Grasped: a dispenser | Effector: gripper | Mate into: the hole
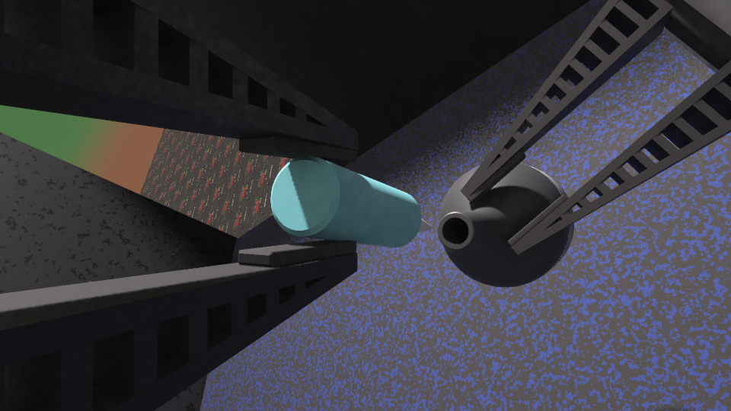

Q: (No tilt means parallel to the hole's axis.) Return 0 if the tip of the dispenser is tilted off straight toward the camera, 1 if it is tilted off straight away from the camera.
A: 1

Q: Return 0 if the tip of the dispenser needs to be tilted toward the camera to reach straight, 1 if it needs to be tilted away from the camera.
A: 0

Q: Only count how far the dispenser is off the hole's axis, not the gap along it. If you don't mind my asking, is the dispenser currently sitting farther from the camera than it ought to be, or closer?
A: farther

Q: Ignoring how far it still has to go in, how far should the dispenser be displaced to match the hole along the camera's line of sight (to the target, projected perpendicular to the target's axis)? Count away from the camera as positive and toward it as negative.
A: -4 mm

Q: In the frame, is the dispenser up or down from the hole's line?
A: It's up from the line in the frame.

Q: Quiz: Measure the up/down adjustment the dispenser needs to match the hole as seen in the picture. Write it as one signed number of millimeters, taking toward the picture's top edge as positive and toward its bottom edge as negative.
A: -2 mm

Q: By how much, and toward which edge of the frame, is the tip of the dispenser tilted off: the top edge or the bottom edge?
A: 7° toward the bottom edge

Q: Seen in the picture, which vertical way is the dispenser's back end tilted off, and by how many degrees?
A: Up, 7°
